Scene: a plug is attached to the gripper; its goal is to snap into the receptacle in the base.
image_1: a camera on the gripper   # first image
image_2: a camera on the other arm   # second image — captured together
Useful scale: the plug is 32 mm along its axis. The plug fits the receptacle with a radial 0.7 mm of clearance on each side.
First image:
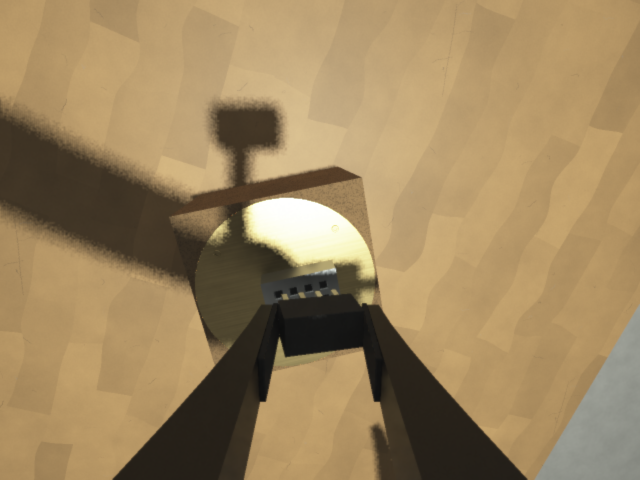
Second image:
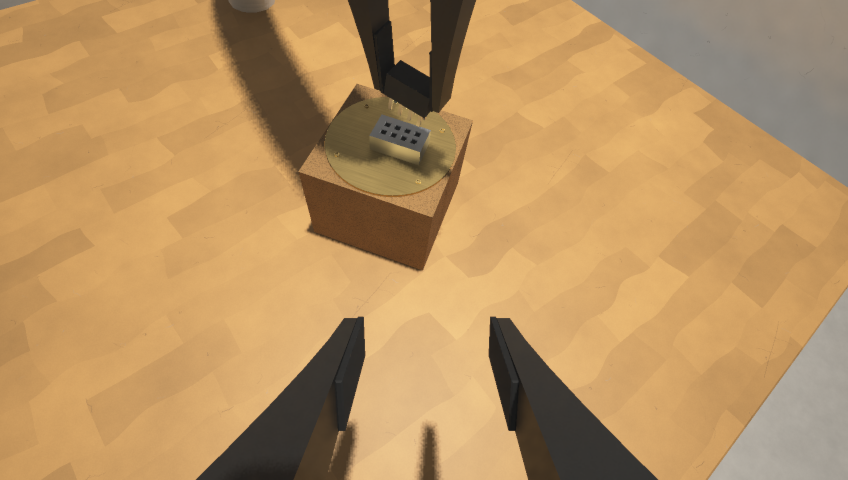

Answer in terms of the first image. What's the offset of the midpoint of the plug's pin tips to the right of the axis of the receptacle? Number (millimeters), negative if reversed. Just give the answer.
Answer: 2.7

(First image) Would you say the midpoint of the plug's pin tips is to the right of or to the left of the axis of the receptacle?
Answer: right

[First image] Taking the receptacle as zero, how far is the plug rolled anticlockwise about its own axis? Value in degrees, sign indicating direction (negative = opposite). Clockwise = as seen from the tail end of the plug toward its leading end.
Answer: -11

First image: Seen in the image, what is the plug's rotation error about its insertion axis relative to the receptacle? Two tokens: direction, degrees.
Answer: clockwise 11

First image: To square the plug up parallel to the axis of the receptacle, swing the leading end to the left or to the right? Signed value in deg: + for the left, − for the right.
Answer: -7

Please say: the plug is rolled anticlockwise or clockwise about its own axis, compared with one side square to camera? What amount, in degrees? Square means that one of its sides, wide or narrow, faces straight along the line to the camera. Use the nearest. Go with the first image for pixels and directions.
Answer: 24° clockwise

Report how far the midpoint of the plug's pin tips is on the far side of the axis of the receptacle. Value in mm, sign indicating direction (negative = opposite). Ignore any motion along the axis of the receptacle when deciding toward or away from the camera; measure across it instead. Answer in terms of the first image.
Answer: -4.2
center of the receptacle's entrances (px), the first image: (302, 296)
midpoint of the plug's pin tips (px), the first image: (309, 301)
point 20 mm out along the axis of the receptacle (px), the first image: (305, 313)
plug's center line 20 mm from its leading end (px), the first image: (318, 320)
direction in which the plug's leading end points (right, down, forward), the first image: [-0.23, -0.25, 0.94]
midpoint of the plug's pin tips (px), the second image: (407, 113)
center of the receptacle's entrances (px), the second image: (400, 132)
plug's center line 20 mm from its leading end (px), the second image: (411, 92)
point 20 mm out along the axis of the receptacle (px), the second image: (401, 112)
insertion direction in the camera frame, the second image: [-0.09, 0.50, 0.86]
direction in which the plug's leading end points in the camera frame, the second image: [-0.20, 0.44, 0.88]
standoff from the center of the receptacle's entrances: 16.7 mm
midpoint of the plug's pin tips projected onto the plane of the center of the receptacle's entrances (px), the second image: (406, 130)
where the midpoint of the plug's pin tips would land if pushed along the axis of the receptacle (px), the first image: (306, 288)

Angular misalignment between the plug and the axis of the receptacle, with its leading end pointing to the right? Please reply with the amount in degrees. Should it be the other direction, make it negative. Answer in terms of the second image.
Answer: -6

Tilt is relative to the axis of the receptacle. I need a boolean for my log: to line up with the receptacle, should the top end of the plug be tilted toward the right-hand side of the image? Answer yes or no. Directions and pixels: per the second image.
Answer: no
